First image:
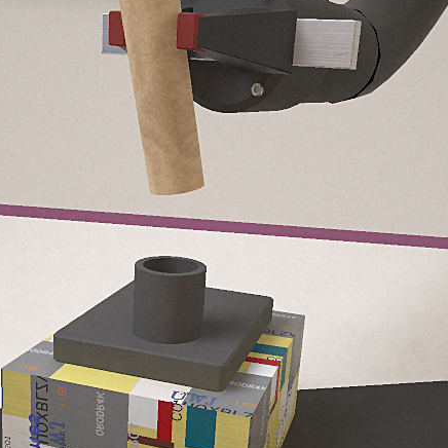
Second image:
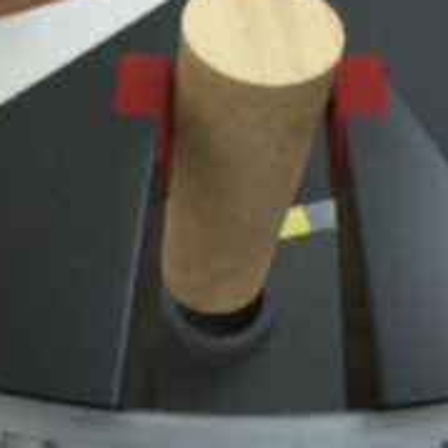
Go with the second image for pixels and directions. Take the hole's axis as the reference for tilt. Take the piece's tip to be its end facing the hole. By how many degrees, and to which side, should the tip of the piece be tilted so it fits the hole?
8° to the right
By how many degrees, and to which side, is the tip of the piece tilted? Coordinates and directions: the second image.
8° to the left
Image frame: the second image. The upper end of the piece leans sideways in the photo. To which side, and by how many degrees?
Right, 8°
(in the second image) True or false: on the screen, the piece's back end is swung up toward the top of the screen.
True
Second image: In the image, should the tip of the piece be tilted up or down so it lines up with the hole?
up
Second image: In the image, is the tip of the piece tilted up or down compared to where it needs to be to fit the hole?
down
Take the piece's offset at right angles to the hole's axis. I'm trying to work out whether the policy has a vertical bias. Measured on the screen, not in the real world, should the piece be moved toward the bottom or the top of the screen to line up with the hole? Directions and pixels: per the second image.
Top
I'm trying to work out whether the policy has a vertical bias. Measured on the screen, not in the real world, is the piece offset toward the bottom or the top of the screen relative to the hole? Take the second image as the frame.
Bottom
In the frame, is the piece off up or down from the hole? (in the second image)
down
